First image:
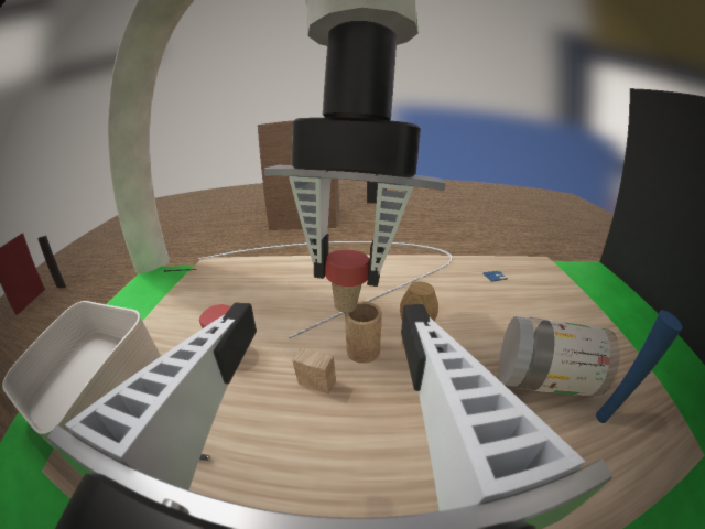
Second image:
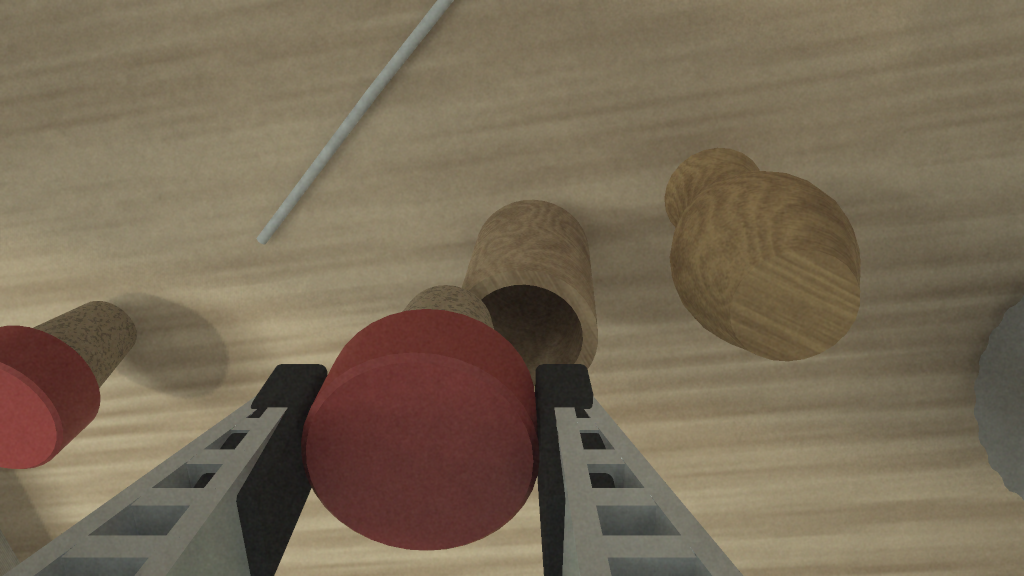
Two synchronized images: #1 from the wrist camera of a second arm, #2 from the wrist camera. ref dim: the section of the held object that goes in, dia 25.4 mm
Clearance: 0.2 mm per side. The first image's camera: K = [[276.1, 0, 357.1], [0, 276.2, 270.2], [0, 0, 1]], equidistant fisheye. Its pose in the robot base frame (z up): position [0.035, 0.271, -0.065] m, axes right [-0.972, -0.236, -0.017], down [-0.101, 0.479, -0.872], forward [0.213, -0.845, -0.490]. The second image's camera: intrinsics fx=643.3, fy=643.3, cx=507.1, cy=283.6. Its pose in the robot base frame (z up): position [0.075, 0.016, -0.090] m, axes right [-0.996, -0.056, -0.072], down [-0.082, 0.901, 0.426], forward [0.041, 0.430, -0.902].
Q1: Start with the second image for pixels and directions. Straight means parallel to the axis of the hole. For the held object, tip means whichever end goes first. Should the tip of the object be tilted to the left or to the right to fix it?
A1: The tip should be tilted to the right.
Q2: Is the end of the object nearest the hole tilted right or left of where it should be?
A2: left
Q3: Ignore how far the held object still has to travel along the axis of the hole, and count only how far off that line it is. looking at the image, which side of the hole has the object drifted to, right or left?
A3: left
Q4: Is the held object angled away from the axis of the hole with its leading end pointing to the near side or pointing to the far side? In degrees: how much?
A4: Far side, 4 deg
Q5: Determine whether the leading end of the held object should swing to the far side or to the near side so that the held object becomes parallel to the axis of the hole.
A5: Near side
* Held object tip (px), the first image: (345, 306)
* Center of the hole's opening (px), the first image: (363, 312)
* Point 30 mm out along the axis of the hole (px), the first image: (363, 283)
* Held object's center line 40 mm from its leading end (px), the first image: (347, 265)
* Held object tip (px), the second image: (447, 326)
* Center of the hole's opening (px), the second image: (523, 337)
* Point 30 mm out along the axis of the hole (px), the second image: (515, 423)
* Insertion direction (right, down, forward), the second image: [0.07, -0.43, 0.90]
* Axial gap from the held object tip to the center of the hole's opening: 2.3 mm
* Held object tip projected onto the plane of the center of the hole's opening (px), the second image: (448, 321)
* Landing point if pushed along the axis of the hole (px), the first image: (345, 308)
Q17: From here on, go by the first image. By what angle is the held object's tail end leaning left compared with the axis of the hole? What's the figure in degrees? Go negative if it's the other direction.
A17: -5
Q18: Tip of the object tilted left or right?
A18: Left
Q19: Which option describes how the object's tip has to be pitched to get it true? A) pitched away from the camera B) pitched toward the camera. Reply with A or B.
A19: A
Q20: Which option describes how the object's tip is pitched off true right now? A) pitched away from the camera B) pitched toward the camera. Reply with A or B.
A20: B
